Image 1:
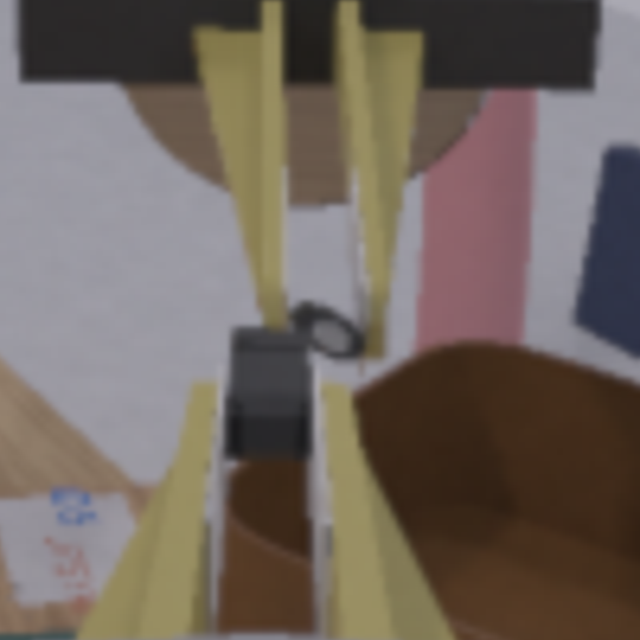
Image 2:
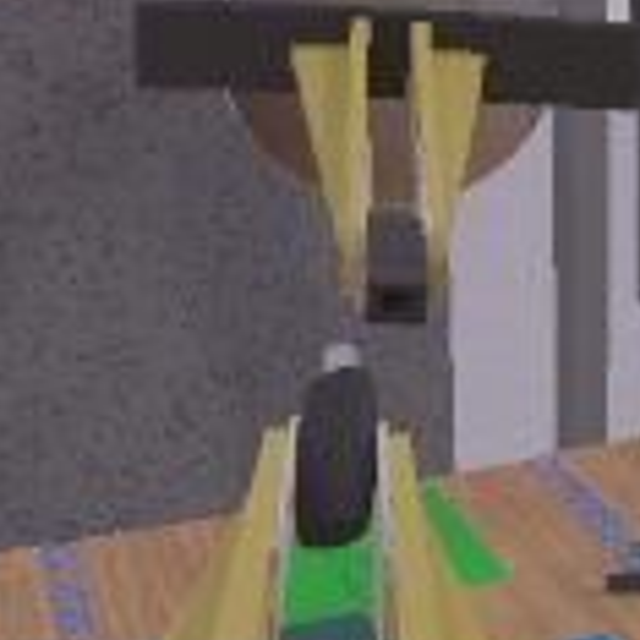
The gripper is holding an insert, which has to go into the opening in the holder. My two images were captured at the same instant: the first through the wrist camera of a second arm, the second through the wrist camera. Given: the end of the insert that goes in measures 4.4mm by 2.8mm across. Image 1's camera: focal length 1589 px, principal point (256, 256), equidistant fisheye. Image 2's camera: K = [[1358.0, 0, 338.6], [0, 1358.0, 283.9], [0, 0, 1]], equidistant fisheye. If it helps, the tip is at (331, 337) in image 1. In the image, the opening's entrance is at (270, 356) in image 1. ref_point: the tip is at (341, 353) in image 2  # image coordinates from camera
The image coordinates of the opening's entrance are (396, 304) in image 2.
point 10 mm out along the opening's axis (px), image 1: (270, 330)
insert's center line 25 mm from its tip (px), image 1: (324, 328)
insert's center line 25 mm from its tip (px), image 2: (334, 503)
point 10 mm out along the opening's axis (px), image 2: (397, 339)
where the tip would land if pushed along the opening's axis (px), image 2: (343, 310)
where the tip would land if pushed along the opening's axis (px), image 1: (335, 369)

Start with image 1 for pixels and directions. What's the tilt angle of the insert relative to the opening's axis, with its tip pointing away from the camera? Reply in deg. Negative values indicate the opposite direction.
-14

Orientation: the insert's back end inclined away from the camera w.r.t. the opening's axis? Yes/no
yes

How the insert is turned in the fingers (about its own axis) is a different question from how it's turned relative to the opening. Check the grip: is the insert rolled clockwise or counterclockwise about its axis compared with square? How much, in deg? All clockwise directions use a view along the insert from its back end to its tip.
Hard to tell from this view: somewhere between 2° clockwise and 36° counterclockwise. I'd look again from closer, or from another side.

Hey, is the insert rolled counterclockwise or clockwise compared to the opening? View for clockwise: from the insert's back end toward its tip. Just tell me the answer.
counterclockwise

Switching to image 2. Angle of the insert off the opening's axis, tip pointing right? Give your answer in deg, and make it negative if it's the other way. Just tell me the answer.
0

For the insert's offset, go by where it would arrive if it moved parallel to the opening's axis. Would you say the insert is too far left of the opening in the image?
Yes

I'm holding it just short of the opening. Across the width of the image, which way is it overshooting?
To the left.
